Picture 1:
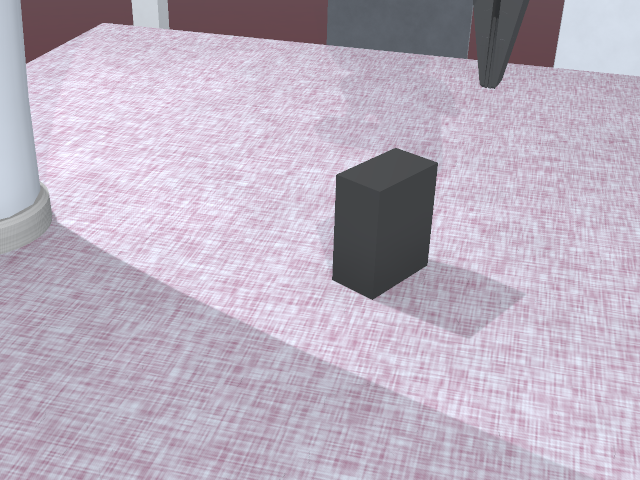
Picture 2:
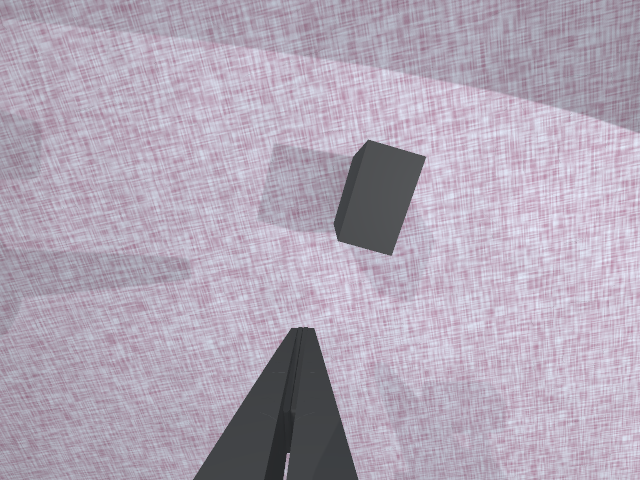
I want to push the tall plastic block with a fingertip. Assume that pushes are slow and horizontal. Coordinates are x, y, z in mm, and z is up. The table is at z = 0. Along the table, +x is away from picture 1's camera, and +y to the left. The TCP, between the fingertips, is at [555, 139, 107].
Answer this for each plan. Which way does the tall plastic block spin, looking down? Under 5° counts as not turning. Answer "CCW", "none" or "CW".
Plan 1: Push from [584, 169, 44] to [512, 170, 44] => CW
